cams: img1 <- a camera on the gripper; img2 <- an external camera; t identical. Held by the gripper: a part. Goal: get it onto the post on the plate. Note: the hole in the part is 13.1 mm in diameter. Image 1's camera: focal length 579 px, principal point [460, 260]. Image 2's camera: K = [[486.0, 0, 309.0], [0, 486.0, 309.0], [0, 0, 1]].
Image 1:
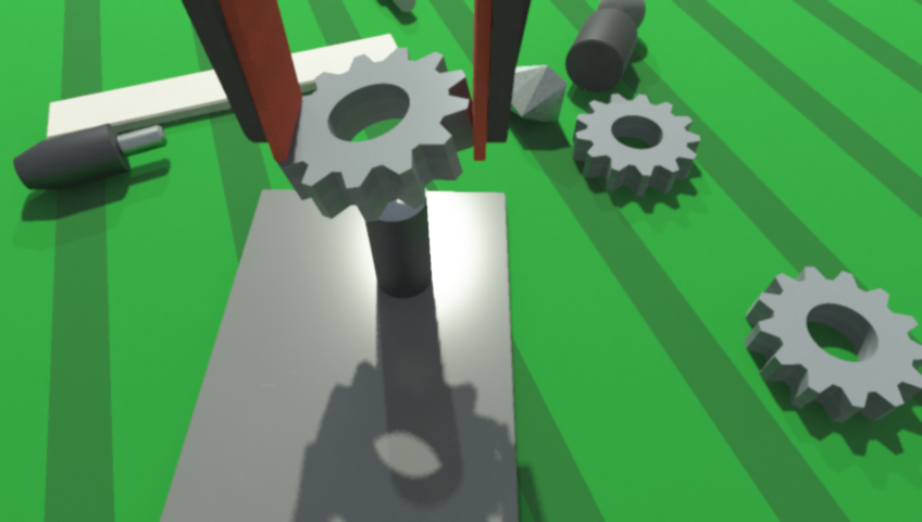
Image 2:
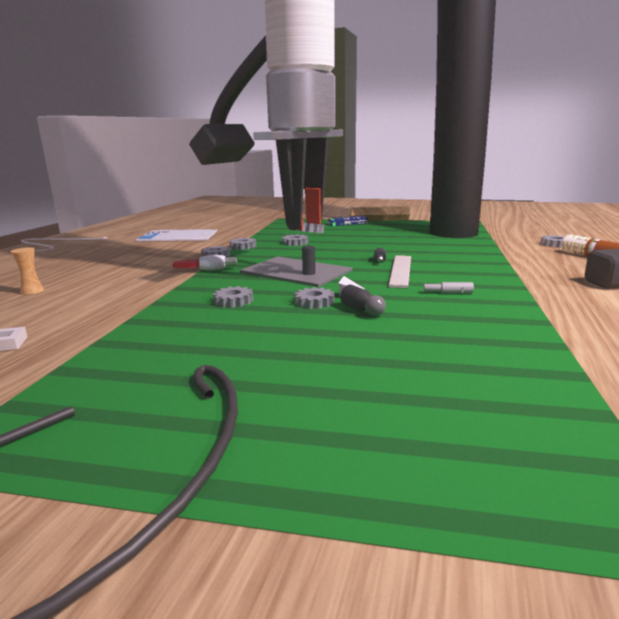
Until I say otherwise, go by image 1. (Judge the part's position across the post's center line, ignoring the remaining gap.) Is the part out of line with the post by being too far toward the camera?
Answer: Yes
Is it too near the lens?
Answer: Yes
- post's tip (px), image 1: [394, 196]
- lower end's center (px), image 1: [384, 146]
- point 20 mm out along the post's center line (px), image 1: [382, 106]
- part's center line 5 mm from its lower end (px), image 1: [373, 122]
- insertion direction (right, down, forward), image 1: [0.00, 0.60, 0.80]
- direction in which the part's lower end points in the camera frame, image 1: [0.22, 0.58, 0.79]
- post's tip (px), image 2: [308, 247]
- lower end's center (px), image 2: [306, 231]
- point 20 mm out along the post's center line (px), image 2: [307, 224]
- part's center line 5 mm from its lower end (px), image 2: [306, 225]
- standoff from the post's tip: 13.8 mm
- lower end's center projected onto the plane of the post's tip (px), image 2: [306, 246]
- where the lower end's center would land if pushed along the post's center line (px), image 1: [392, 205]
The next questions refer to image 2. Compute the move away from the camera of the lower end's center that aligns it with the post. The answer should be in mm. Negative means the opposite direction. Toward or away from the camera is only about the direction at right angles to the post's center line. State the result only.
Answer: -1.4
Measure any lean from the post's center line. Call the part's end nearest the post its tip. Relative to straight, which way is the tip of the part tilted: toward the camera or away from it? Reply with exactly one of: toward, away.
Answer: toward
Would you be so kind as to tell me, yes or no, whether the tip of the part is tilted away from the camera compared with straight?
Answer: No
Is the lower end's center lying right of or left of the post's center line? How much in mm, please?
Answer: left, 1.8 mm
